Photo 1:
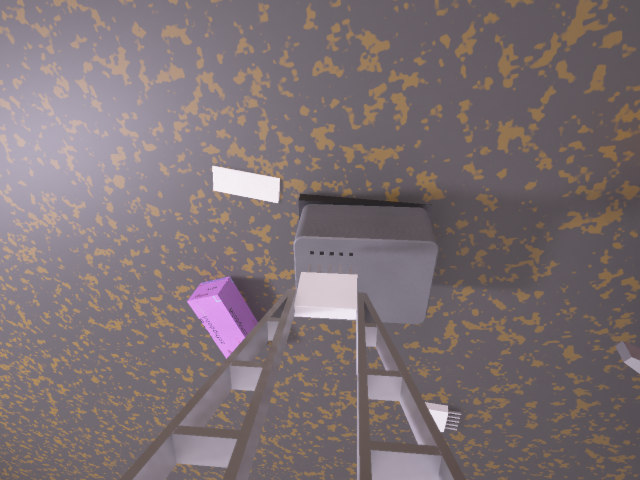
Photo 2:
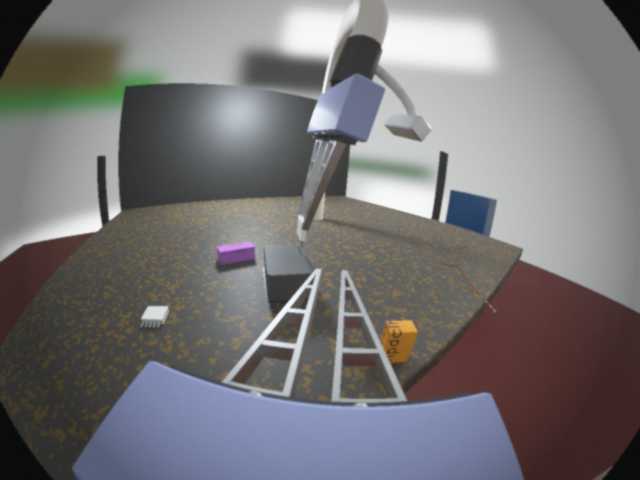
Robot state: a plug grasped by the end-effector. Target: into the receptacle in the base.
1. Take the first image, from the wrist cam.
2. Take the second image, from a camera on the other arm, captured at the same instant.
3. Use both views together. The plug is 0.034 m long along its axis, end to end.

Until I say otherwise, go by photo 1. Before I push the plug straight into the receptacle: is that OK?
Yes. It's lined up and straight, so push it straight in.
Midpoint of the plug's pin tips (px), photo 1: (330, 265)
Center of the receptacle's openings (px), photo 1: (331, 254)
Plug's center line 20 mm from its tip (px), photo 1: (327, 291)
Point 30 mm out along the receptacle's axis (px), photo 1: (327, 291)
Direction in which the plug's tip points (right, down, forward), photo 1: [0.09, -0.53, 0.84]
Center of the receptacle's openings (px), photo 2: (300, 250)
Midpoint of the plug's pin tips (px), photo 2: (300, 243)
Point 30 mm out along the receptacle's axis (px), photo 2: (301, 229)
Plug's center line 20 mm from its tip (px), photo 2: (301, 229)
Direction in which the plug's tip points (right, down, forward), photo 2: [-0.11, 0.91, 0.41]
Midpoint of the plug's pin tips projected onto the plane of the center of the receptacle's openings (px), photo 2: (300, 250)
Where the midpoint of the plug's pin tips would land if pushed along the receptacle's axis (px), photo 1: (331, 253)
